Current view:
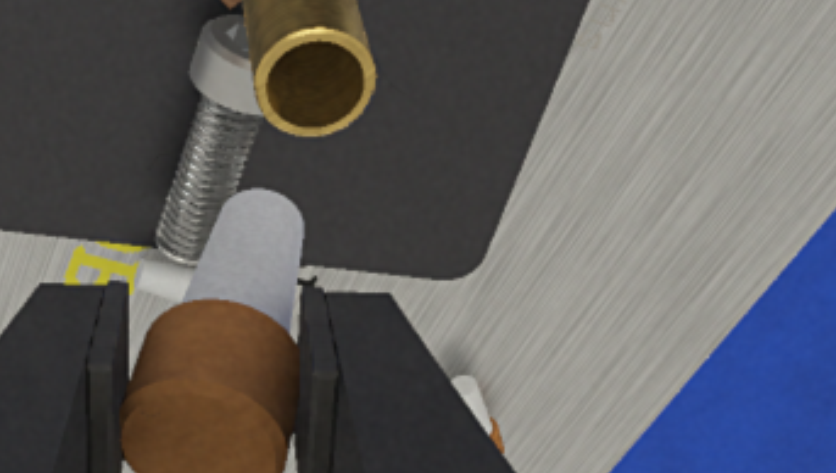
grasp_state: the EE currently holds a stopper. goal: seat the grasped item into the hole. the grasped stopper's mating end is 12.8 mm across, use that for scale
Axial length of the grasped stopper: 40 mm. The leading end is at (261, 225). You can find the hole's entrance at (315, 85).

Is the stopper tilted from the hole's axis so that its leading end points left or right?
Right

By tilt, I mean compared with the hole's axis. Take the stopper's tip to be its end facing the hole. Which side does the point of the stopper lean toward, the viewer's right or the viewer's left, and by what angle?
The viewer's right, 13°

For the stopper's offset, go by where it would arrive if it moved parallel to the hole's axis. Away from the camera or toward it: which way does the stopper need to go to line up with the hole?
toward

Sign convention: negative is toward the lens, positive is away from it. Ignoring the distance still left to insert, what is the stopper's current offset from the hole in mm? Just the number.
5

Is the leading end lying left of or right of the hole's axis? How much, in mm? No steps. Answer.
10 mm left

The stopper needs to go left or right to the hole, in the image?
Right

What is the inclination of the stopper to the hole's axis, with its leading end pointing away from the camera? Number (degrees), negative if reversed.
3

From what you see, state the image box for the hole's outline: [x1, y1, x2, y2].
[265, 40, 364, 128]

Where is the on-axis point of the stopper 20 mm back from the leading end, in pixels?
(232, 328)

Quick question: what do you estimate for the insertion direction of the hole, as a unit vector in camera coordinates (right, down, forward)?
[-0.04, -0.68, 0.74]

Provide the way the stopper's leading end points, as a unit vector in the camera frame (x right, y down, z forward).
[0.19, -0.65, 0.73]

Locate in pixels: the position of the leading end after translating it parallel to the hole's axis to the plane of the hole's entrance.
(249, 128)
